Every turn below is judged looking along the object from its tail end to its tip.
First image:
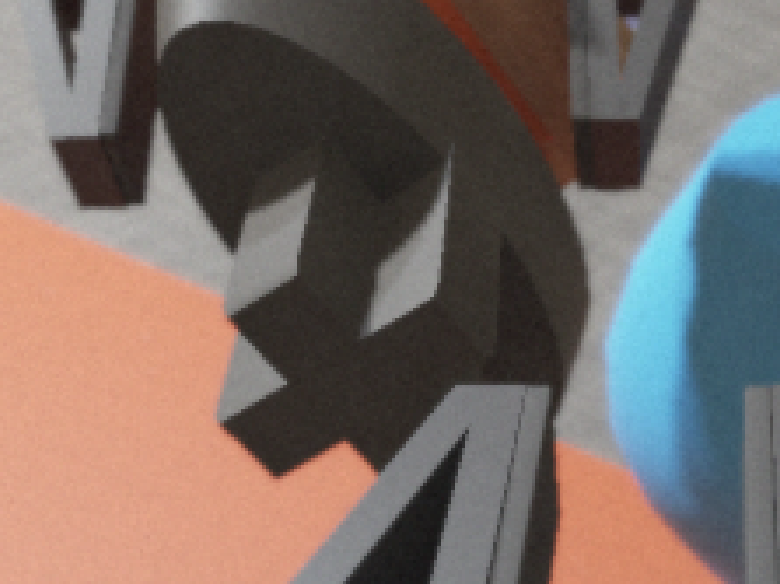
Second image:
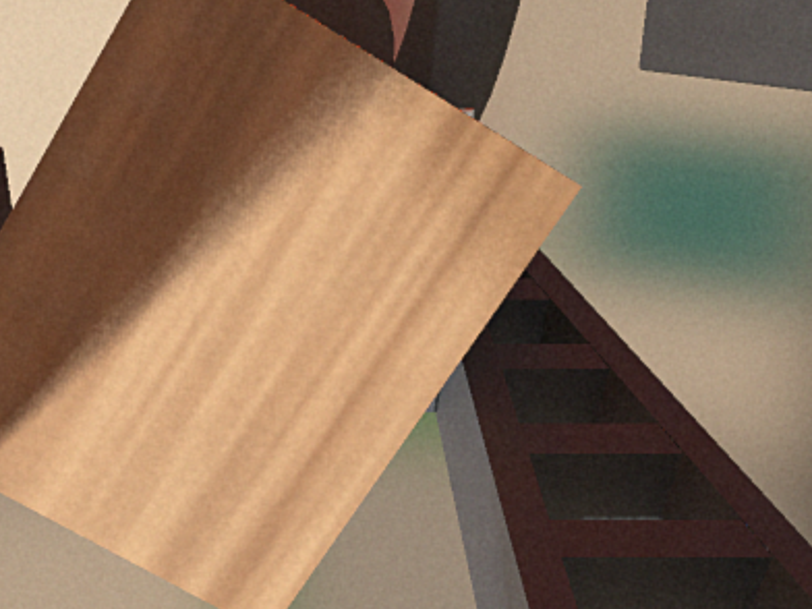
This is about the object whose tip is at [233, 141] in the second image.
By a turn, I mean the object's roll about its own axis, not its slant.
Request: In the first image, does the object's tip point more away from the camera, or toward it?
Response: Toward
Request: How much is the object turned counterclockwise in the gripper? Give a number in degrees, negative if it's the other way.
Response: -31
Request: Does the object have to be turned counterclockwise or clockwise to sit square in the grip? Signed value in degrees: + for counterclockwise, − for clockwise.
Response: +31
